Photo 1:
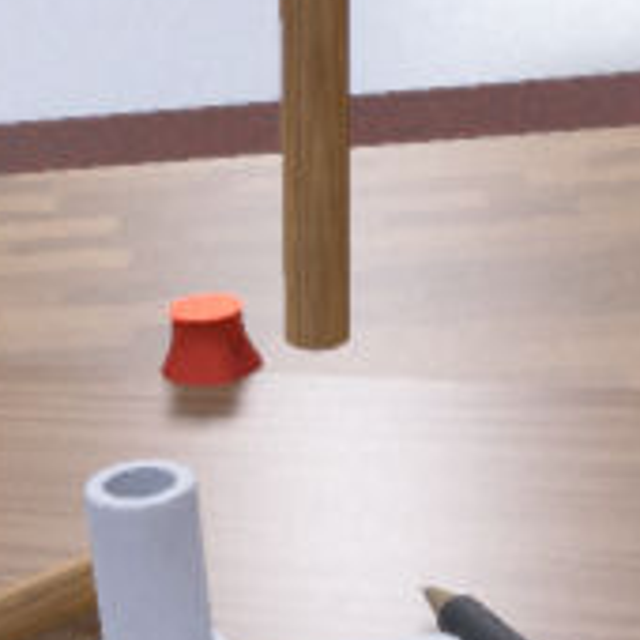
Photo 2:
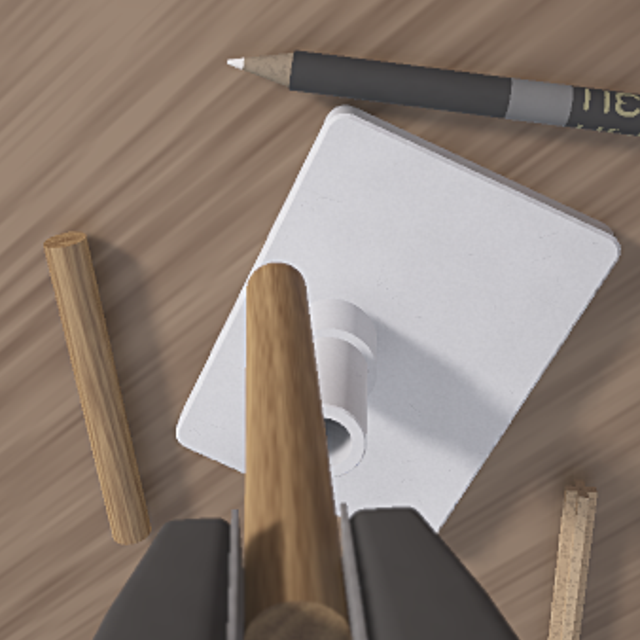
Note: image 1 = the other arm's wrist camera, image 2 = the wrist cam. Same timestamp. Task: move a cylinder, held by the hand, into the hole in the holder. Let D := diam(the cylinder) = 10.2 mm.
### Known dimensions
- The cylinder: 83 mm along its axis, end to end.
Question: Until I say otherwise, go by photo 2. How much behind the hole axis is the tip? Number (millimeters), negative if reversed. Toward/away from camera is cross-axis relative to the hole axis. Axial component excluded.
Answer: -35.3
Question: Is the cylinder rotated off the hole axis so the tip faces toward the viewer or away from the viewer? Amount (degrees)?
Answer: Away, 1°
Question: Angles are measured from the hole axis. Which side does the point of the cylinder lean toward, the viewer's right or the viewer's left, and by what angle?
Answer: The viewer's left, 6°
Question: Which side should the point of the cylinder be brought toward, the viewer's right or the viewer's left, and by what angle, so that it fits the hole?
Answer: The viewer's right, 6°
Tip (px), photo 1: (316, 337)
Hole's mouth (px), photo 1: (139, 482)
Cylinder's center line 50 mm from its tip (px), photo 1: (314, 23)
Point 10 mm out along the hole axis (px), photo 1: (132, 419)
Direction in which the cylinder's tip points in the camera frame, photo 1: [0.04, 0.91, 0.42]
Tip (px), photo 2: (276, 289)
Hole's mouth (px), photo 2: (323, 442)
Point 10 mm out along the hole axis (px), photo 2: (320, 472)
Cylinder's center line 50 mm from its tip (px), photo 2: (286, 451)
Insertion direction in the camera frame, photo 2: [0.13, -0.37, 0.92]
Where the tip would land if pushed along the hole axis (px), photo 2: (281, 265)
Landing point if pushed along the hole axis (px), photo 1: (322, 401)
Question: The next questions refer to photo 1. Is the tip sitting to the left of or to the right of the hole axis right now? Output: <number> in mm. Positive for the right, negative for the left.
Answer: 28.7
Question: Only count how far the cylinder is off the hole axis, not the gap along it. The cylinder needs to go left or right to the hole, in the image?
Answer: Left
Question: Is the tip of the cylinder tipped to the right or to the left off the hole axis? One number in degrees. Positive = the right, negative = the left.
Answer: -4
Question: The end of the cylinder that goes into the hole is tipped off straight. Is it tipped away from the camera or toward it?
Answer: away
